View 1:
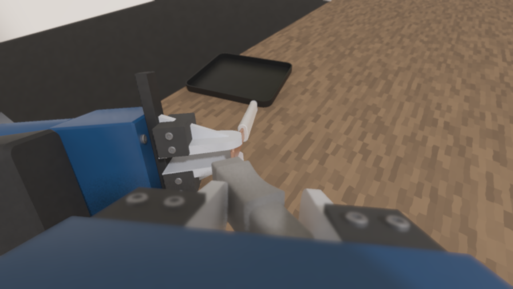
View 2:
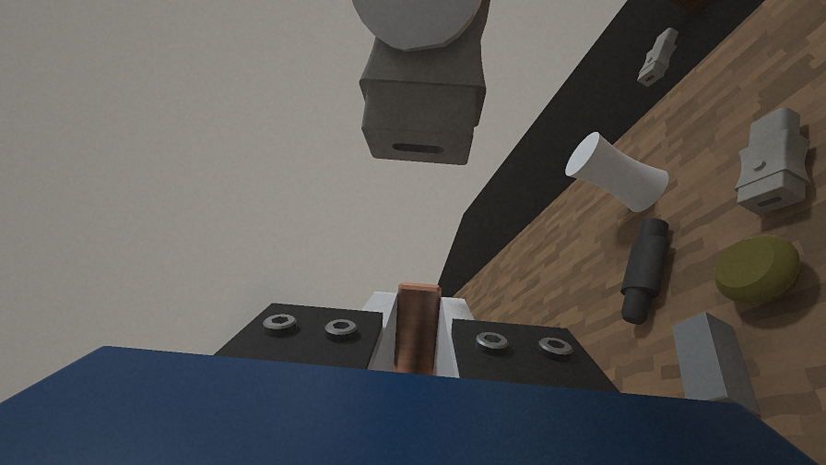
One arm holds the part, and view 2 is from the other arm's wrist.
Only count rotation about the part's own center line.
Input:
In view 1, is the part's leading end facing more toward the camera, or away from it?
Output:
away
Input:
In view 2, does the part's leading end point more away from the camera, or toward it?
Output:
toward
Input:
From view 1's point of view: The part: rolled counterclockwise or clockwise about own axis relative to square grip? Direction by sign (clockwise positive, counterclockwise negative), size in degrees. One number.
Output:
-3.8
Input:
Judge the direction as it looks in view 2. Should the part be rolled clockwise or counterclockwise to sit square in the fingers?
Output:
counterclockwise
